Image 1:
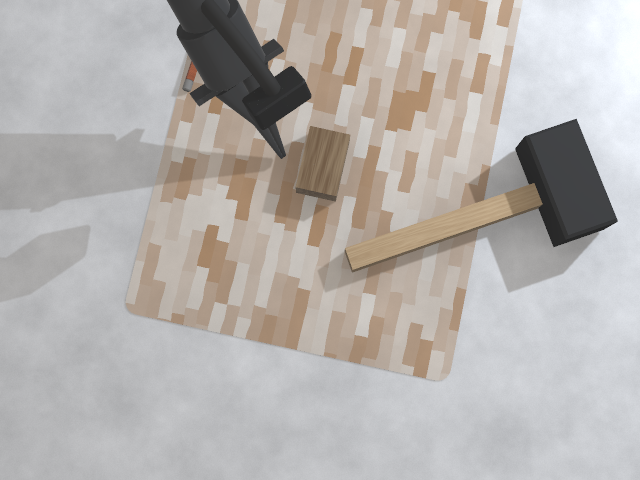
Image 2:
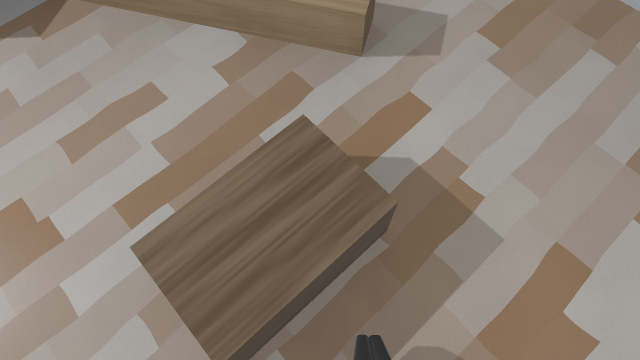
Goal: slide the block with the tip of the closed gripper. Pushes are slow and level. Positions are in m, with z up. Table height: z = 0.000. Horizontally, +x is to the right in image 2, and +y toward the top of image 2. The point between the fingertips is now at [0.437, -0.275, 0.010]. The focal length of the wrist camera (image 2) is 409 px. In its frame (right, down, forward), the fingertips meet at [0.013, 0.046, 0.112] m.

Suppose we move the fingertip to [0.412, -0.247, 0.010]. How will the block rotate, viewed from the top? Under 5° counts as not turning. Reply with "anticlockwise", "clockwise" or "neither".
neither

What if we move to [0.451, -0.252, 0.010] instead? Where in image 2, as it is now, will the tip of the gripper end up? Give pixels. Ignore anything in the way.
[409, 264]
